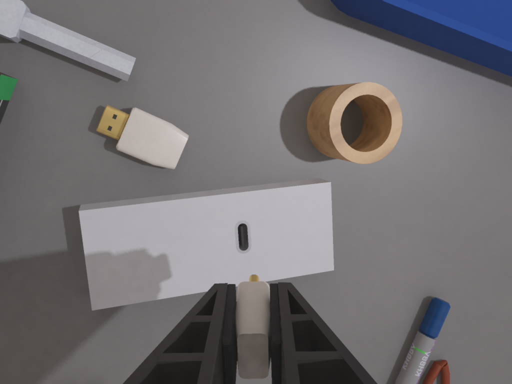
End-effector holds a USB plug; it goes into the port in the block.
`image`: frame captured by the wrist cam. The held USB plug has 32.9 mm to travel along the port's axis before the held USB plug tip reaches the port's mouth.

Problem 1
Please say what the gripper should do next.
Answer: Tilt the USB plug's back end 16 deg to the right and 12 deg toward the top of the picture, pivoting on its tip. Move the USB plug 6 mm to the right and 4 mm toward the top of the picture. Then guide it straight in.
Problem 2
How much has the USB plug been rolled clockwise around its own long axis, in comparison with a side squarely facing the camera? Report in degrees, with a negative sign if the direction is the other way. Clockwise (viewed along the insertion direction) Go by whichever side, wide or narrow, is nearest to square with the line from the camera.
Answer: -2
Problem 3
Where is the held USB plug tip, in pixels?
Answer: (254, 288)
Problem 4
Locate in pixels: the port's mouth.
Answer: (243, 237)
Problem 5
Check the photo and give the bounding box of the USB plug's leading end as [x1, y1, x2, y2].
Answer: [249, 274, 259, 302]
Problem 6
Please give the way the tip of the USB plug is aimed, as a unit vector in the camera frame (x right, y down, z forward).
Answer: [0.01, -0.37, 0.93]
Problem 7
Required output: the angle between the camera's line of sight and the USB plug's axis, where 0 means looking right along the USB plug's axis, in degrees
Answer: 33 deg
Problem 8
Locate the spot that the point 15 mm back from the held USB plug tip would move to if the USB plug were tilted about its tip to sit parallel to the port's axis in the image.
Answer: (273, 312)
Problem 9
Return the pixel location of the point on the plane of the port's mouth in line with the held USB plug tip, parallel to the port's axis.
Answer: (225, 251)
